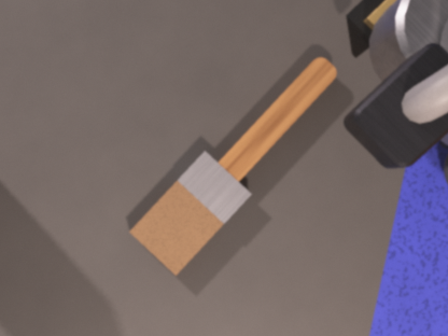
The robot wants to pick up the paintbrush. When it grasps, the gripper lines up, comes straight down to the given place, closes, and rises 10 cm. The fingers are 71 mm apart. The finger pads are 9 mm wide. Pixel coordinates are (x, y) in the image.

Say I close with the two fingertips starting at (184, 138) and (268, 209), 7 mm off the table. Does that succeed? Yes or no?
Yes
